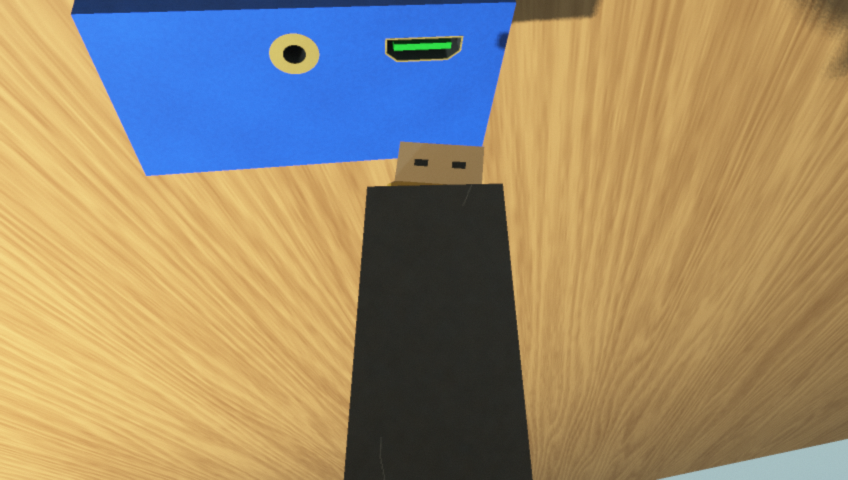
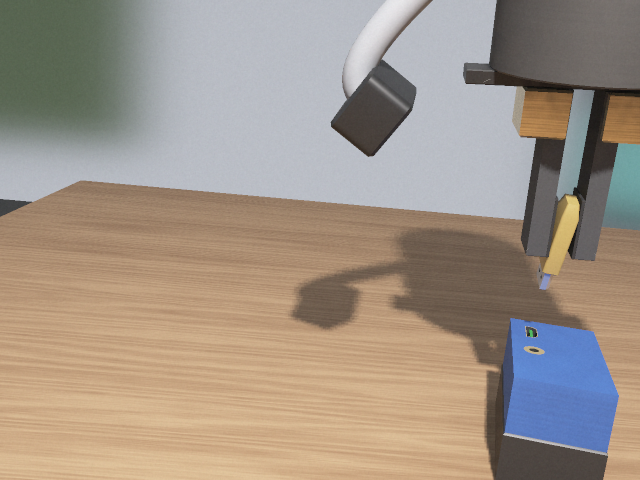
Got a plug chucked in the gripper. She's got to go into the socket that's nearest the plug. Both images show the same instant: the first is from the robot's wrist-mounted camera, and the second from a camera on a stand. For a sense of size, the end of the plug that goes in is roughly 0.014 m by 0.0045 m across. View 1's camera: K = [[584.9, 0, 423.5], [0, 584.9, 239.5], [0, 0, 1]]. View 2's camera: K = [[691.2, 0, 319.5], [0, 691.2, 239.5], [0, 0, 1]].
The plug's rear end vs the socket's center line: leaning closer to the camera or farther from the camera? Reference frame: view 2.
Closer

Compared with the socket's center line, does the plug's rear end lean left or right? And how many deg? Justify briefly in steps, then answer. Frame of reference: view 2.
Tip at (542, 282)
30 mm back along its center line: (562, 227)
If it were straight, that would be at (553, 220)
The difference has a component of 9.8 px right
At about 2.31 px/mm, that's 9.8 / 2.31 = 4.2 mm
Its rear end leans asin(4.2 / 30) = 8° that way, so its tip points left
So: 8 deg right

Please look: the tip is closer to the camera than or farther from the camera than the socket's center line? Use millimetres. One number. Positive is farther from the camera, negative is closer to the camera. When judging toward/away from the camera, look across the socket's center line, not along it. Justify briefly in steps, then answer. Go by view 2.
View 2: tip at (542, 282), socket at (531, 332)
View 1: tip at (442, 151), socket at (423, 49)
Let g be the gap along the axis, d the offset away from view 2's camera, and s the offset to the right in view 2
s ≈ 1.0 mm
In view 2 it looks 24.1 mm out along the axis: 0.95 g + 0.32 d = 24.1
In view 1 it looks -1.4 mm across the axis (right is positive): 0.92 d - 0.39 s = -1.4
Solving: g = 25.7 mm, d = -1.1 mm
So: -1.1

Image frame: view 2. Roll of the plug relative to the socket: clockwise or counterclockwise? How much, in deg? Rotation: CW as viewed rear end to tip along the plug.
6 deg counterclockwise
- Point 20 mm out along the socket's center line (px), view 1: (442, 122)
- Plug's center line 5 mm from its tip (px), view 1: (439, 175)
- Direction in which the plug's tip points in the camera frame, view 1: [0.10, -0.88, 0.47]
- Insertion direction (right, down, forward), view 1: [-0.17, -0.82, 0.55]
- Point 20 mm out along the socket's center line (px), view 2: (538, 292)
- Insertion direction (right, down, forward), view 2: [-0.09, 0.97, 0.24]
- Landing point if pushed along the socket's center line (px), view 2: (533, 333)
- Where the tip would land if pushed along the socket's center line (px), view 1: (417, 53)
